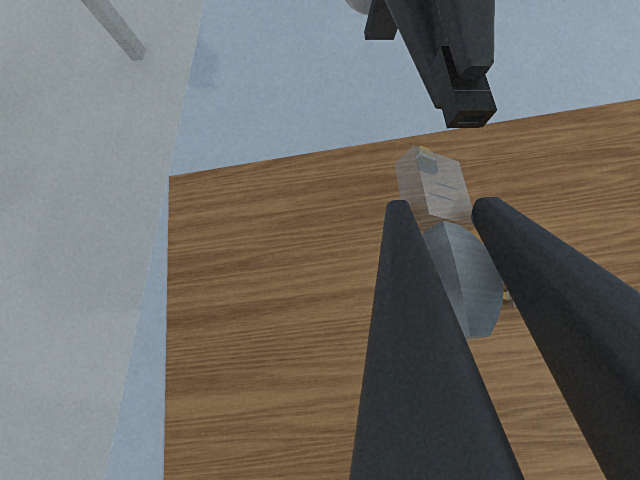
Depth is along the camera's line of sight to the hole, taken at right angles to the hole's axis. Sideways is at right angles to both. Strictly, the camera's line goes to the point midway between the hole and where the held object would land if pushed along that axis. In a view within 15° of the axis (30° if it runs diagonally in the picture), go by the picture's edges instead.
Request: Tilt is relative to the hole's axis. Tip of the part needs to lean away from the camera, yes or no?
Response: No
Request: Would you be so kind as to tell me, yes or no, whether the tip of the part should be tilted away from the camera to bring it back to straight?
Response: No
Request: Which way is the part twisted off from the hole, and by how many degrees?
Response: Clockwise, 22°
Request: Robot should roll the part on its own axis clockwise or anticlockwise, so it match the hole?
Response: anticlockwise
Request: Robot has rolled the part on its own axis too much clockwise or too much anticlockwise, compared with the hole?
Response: clockwise
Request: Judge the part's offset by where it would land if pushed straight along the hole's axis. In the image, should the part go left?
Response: No
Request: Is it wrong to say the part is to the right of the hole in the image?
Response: Yes
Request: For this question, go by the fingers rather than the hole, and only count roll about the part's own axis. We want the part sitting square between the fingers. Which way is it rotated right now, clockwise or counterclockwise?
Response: Right now it's rotated clockwise, by 29°.
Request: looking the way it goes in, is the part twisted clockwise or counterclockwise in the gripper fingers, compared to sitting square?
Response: clockwise
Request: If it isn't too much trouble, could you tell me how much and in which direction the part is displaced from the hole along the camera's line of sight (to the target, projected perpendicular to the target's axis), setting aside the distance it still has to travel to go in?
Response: 2.7 mm away from the camera
